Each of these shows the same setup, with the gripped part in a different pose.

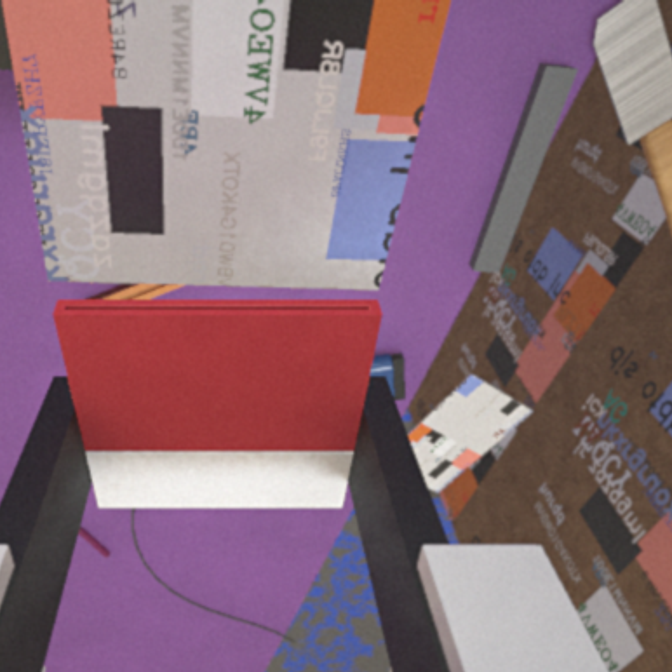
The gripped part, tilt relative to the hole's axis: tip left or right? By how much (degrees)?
Left, 3°

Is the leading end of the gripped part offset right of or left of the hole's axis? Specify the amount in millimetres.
Left, 0.2 mm

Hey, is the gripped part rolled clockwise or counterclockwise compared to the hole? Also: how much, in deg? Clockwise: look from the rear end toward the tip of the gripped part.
Counterclockwise, 2°

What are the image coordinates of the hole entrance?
[217, 307]

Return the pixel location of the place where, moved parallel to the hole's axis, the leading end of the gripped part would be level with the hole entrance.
[216, 323]

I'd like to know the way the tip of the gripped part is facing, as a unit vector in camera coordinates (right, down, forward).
[-0.05, 0.73, 0.68]

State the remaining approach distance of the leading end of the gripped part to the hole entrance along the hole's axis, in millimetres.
7.8 mm

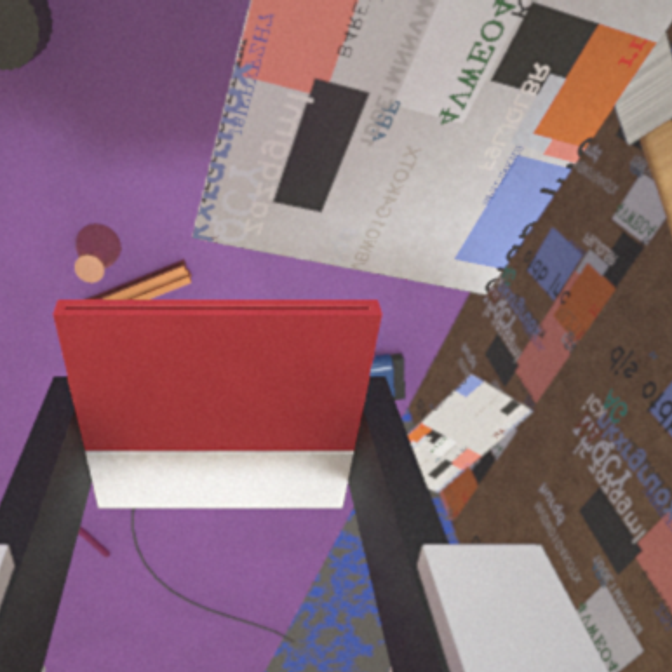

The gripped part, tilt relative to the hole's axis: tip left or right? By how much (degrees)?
Left, 15°

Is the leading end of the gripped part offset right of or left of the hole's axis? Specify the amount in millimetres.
Right, 22.0 mm

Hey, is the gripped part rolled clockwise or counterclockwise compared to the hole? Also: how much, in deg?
Counterclockwise, 5°

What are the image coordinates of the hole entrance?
[217, 307]

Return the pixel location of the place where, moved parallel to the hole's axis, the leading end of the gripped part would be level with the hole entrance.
[341, 306]

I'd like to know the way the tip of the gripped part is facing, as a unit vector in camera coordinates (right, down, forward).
[-0.26, 0.67, 0.70]

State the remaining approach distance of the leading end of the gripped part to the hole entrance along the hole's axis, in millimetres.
7.9 mm

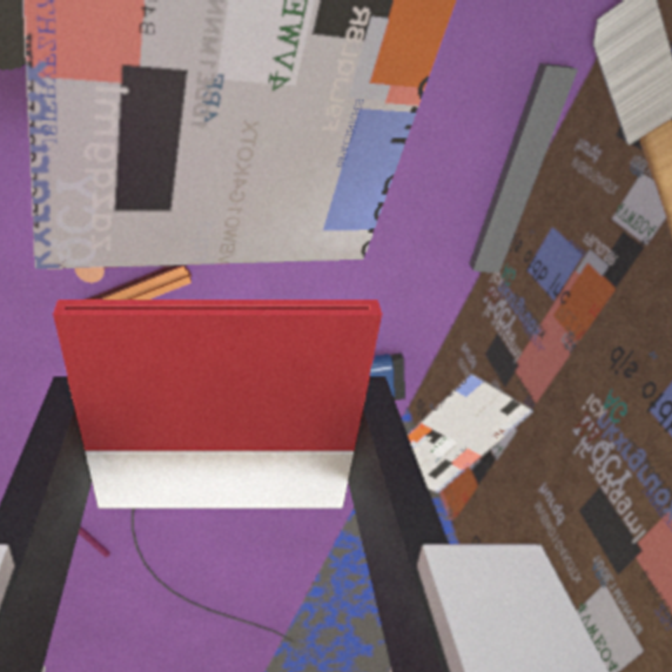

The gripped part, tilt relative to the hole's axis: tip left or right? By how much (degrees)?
Left, 10°

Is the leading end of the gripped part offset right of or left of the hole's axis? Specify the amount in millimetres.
Left, 0.3 mm

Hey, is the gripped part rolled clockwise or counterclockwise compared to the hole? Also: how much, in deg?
Counterclockwise, 20°

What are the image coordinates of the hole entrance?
[217, 307]

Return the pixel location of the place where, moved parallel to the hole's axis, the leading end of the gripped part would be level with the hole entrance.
[216, 330]

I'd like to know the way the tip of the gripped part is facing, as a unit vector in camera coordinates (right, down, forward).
[-0.17, 0.72, 0.68]

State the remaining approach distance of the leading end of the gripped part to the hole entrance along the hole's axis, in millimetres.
13.1 mm

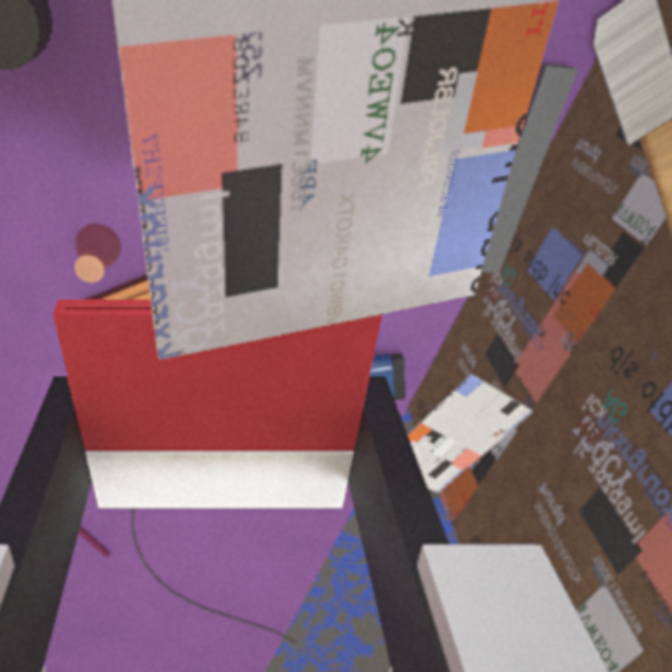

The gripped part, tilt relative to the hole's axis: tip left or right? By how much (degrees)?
Right, 1°

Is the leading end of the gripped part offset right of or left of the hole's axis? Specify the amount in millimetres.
Right, 18.0 mm

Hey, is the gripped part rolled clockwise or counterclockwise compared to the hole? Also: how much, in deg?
Counterclockwise, 17°

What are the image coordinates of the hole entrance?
[217, 307]

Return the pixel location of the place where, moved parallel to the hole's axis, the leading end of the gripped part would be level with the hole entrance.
[320, 347]

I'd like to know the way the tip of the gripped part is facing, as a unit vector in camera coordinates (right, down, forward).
[0.02, 0.72, 0.69]

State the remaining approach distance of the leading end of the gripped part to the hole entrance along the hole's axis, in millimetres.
4.7 mm

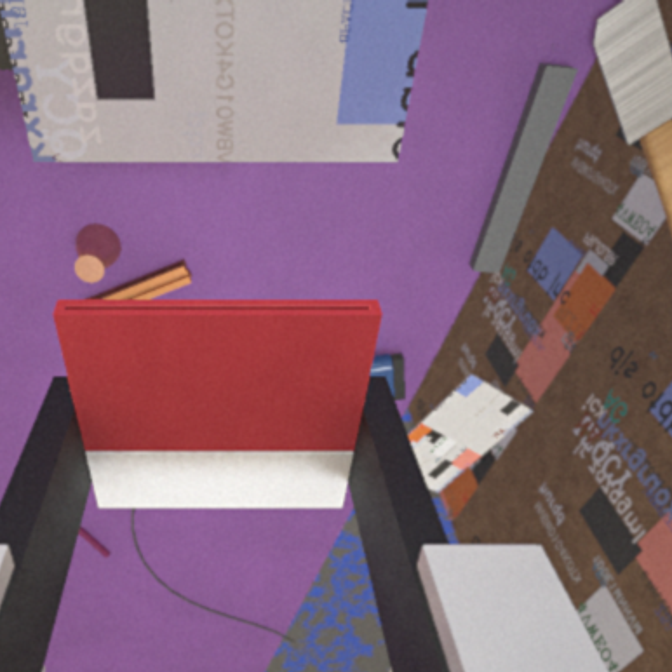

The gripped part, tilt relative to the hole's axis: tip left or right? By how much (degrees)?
0°

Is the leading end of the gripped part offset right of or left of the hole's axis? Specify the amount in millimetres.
0.0 mm

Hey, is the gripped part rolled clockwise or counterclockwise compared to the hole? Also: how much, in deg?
0°

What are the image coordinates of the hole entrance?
[217, 307]

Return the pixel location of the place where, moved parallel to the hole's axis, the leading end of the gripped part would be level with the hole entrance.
[217, 307]

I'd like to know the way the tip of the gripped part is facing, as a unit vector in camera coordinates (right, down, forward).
[0.00, 0.71, 0.70]

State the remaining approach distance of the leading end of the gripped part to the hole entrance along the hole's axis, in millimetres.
26.0 mm

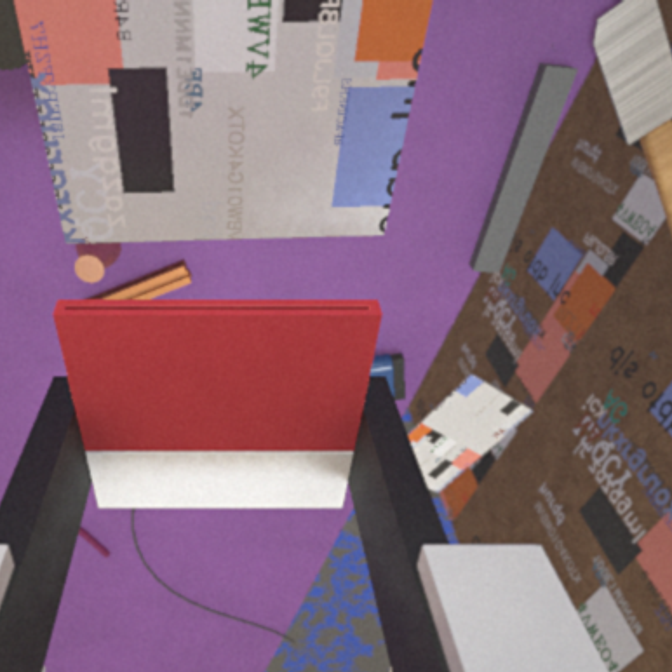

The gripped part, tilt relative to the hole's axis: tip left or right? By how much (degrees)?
0°

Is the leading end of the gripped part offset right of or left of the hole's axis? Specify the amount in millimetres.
Right, 1.6 mm

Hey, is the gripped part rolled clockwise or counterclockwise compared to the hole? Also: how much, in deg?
Counterclockwise, 3°

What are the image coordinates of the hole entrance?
[217, 307]

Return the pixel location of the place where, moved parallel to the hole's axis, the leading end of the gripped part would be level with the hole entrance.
[226, 294]

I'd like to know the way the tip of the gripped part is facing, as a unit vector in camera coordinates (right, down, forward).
[0.00, 0.68, 0.73]

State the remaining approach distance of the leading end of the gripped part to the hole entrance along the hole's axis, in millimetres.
11.3 mm

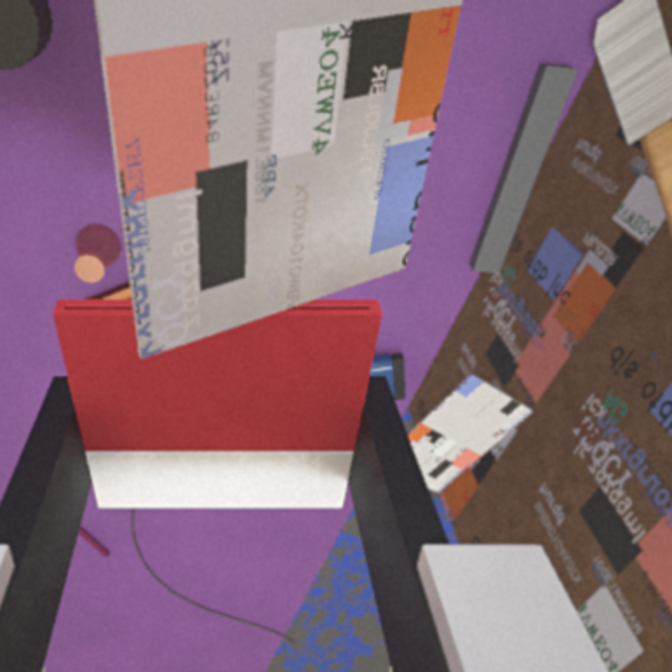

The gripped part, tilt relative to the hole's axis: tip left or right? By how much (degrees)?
0°

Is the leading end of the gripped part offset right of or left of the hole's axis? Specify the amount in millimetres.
Right, 11.6 mm

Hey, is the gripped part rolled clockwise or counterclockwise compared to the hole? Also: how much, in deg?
Counterclockwise, 31°

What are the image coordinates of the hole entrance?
[217, 307]

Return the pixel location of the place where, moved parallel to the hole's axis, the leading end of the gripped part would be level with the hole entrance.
[283, 319]

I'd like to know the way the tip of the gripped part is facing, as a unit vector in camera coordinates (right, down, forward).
[0.00, 0.73, 0.68]

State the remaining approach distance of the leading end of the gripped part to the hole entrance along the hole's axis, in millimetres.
2.3 mm
